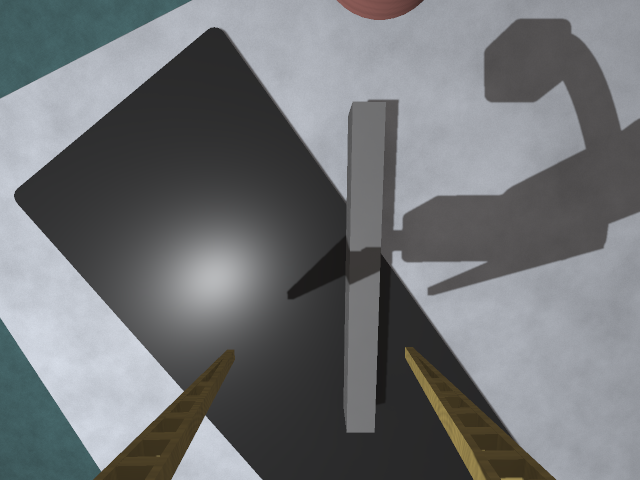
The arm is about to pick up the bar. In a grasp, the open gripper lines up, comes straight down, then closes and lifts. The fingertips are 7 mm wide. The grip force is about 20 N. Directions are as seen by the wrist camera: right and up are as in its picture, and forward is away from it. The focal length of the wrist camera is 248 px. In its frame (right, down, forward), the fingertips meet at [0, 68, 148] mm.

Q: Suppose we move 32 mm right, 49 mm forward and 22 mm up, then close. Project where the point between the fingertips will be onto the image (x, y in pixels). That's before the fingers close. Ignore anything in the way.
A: [359, 297]

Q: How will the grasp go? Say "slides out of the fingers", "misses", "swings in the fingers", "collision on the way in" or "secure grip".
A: secure grip

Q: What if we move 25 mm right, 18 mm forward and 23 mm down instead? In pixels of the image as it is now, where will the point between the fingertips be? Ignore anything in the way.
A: [356, 375]

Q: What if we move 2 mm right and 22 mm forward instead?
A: [322, 338]

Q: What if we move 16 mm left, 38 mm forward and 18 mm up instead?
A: [298, 306]
